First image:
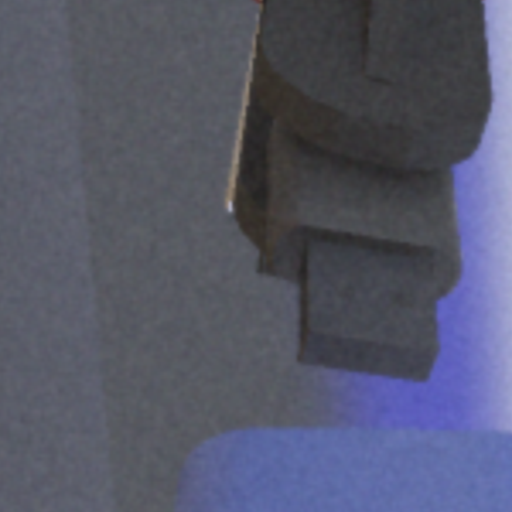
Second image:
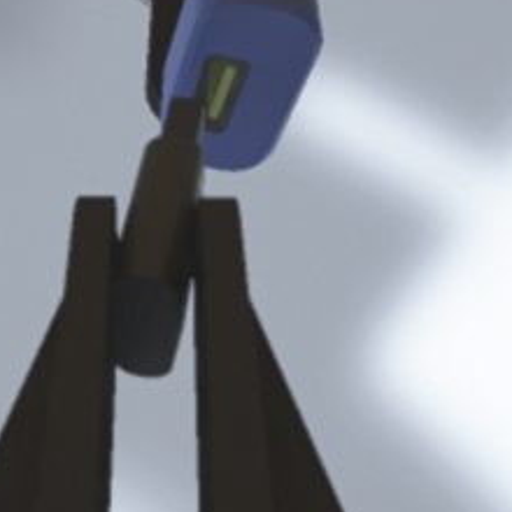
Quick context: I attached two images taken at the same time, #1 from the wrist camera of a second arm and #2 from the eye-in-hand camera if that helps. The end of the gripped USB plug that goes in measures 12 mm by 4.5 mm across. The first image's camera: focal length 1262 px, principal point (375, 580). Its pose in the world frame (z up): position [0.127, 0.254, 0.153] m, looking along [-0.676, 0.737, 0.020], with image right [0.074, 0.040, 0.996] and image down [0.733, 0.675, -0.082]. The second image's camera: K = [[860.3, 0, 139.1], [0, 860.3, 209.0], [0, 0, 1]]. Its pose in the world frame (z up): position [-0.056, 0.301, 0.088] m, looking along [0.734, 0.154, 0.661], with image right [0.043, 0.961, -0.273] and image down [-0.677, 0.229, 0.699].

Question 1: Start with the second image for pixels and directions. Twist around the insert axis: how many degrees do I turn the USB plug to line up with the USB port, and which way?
13°, clockwise

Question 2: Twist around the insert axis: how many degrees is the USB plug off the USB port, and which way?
13°, counterclockwise

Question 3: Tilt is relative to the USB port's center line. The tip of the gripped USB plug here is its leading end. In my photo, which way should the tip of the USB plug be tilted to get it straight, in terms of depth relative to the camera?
Toward the camera

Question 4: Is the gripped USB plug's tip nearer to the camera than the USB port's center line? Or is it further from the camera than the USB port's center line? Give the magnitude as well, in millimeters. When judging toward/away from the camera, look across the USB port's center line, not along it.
nearer, 2.1 mm

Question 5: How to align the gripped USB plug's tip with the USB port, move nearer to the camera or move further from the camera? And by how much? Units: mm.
further, 2.1 mm

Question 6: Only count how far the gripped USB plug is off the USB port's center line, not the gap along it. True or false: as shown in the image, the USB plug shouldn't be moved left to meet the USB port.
True

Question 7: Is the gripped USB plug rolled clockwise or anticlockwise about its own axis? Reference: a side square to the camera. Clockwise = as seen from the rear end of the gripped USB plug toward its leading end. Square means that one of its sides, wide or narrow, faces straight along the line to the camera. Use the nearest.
anticlockwise

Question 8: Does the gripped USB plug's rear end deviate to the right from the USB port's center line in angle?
no
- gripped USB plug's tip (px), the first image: (368, 357)
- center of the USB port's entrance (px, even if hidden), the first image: (380, 476)
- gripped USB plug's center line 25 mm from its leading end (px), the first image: (361, 179)
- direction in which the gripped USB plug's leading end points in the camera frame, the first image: [0.03, 0.81, -0.58]
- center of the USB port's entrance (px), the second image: (215, 95)
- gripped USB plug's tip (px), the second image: (186, 132)
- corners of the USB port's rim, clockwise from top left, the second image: (210, 57), (246, 65), (220, 131), (187, 123)
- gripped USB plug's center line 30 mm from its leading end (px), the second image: (150, 297)
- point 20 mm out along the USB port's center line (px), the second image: (215, 192)
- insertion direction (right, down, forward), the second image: [0.06, -0.72, 0.69]
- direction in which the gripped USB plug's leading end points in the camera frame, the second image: [0.18, -0.68, 0.72]
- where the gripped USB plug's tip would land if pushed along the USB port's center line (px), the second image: (188, 84)
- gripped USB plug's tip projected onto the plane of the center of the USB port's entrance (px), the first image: (369, 437)

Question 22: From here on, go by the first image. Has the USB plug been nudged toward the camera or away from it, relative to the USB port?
Toward it

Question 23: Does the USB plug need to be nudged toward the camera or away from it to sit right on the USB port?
Away from it
